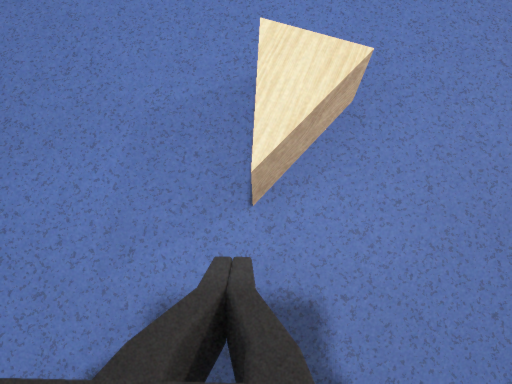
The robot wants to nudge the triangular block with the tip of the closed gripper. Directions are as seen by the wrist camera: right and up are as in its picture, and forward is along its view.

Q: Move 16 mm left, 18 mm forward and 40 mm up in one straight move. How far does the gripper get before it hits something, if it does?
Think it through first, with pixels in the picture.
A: Path of the gripper's tip: [232, 282] to [198, 177]
Height above the table: 14 mm to 14 mm
Nothing is in the way.
Answer: All the way
